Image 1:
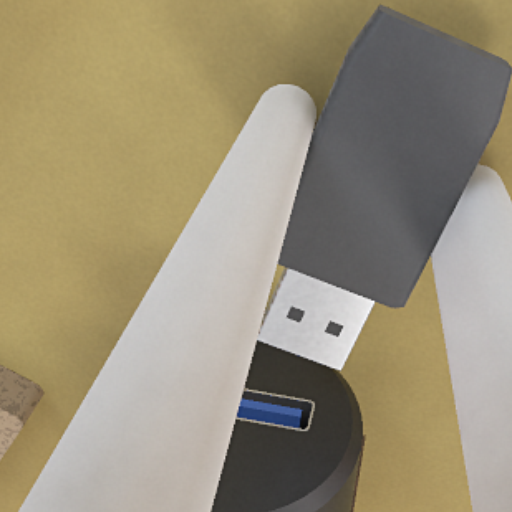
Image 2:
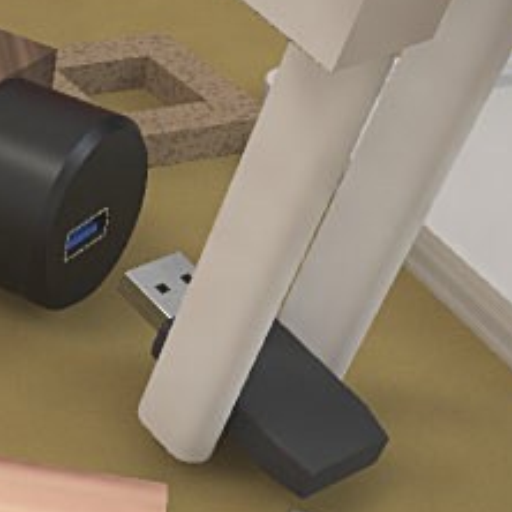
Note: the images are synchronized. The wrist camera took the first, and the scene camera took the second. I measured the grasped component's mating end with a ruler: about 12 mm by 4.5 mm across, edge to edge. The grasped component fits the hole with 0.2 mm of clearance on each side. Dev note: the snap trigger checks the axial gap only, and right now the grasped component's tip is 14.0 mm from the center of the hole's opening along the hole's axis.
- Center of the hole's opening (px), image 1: (267, 408)
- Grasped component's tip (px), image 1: (300, 347)
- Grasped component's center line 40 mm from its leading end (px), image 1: (427, 74)
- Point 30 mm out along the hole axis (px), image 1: (277, 244)
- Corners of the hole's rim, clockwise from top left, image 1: (229, 387), (313, 402), (306, 430), (219, 414)
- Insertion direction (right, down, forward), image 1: [-0.12, 0.83, 0.55]
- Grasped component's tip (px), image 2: (147, 270)
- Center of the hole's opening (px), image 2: (86, 234)
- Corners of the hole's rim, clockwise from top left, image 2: (68, 234), (108, 207), (104, 233), (64, 260)
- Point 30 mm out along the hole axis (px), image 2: (249, 301)
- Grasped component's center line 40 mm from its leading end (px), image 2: (322, 445)
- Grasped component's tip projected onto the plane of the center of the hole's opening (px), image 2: (74, 239)
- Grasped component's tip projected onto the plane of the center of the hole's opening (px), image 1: (293, 417)
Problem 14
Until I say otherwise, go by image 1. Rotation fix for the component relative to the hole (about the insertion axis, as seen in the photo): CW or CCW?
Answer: CW
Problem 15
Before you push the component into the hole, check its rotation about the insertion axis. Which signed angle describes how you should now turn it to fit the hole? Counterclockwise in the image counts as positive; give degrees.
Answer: -4°
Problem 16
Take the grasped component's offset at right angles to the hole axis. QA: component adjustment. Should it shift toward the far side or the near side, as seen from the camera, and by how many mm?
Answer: Far side, 1.3 mm
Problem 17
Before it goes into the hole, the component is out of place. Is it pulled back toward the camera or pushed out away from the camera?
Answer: Pulled back
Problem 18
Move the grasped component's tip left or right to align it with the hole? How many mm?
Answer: Left, 3.8 mm
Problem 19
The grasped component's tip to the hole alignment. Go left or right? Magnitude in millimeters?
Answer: Left, 3.8 mm
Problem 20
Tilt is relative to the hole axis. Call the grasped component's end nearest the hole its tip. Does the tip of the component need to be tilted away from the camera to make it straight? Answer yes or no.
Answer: yes
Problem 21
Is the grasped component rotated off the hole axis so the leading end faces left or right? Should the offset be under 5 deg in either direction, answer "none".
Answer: Left
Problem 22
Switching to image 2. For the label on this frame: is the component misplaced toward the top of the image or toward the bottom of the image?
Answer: Bottom
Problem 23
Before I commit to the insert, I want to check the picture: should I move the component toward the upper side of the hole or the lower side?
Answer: Move it toward the upper side in the picture.
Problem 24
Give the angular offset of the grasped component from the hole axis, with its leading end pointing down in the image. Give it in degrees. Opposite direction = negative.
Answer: -20
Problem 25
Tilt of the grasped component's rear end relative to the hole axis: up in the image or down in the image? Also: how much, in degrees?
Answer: Down, 20 deg
